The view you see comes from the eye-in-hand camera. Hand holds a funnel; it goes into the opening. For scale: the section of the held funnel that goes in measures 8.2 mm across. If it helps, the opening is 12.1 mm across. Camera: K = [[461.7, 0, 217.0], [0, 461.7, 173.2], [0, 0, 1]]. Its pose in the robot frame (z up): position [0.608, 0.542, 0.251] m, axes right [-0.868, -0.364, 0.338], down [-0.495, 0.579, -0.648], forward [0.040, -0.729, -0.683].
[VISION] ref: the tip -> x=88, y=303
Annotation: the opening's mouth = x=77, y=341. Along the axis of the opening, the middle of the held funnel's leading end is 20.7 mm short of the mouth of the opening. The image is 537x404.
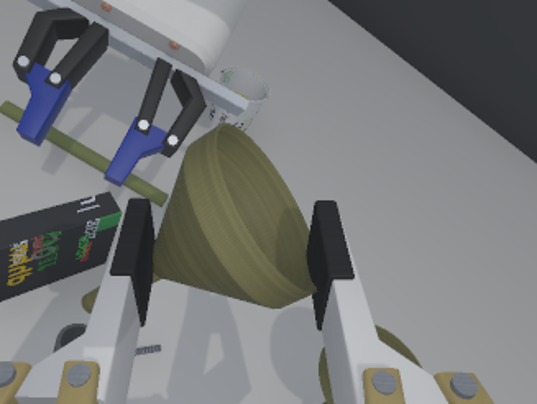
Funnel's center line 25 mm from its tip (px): x=144, y=273
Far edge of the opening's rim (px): x=82, y=326
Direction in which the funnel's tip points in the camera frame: [-0.80, 0.48, 0.35]
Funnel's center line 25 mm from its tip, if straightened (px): x=102, y=256
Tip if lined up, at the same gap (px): x=87, y=308
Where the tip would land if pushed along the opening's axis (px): x=79, y=336
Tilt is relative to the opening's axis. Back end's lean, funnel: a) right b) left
a
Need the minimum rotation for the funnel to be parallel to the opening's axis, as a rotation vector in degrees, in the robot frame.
[-13, 31, 5]
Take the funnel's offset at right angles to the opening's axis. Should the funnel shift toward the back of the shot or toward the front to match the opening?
Toward the front
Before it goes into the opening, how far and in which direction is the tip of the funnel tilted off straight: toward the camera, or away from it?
3° toward the camera
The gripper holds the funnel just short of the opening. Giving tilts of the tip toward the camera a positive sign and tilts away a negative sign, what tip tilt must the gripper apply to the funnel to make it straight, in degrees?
-3°
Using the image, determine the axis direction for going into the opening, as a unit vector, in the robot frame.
[-0.06, 0.12, -0.99]
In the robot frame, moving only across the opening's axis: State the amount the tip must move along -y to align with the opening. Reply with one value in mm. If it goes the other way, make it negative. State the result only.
-2
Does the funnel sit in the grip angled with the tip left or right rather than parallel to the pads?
Left
